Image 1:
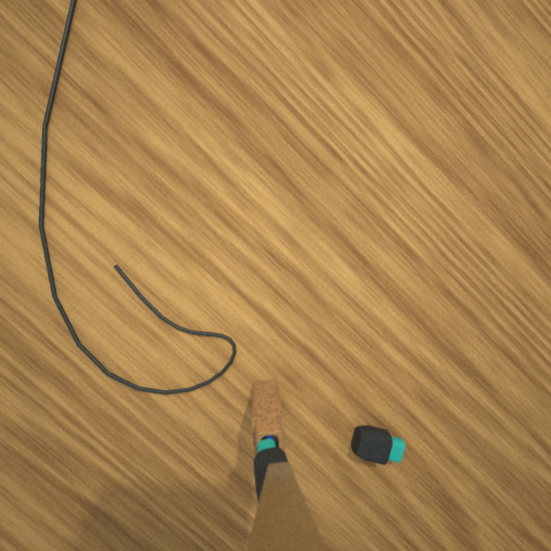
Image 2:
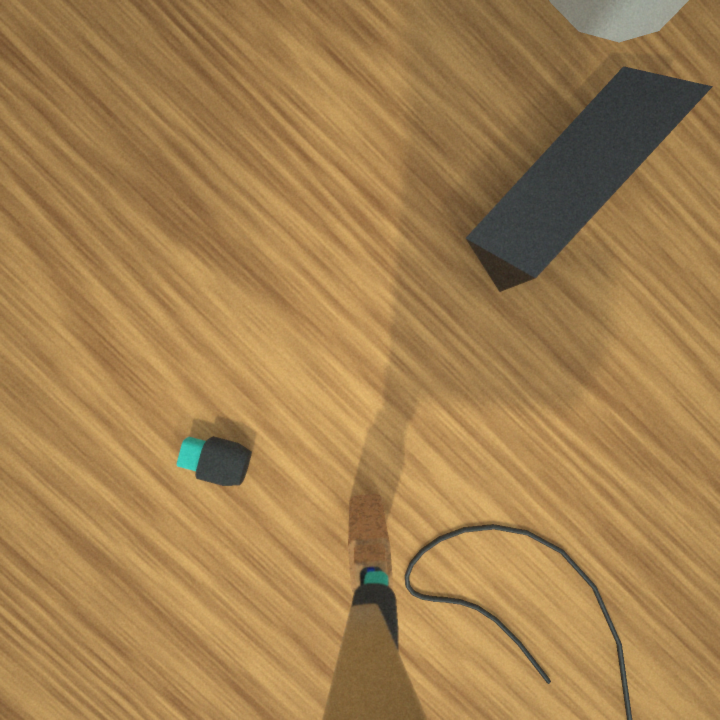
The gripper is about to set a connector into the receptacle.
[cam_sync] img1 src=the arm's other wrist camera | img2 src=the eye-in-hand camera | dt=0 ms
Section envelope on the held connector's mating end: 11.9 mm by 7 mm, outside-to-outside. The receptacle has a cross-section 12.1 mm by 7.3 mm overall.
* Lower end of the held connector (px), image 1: (266, 454)
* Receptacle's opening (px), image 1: (270, 450)
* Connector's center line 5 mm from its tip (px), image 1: (268, 462)
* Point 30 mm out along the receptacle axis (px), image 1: (275, 518)
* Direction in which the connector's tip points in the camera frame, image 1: [-0.19, -0.02, 0.98]
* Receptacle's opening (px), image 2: (372, 586)
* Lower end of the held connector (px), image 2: (377, 590)
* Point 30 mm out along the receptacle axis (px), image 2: (379, 674)
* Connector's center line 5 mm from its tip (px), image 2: (376, 602)
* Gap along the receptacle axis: 2.0 mm
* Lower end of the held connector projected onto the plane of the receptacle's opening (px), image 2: (377, 585)
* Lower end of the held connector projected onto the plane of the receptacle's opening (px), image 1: (266, 450)
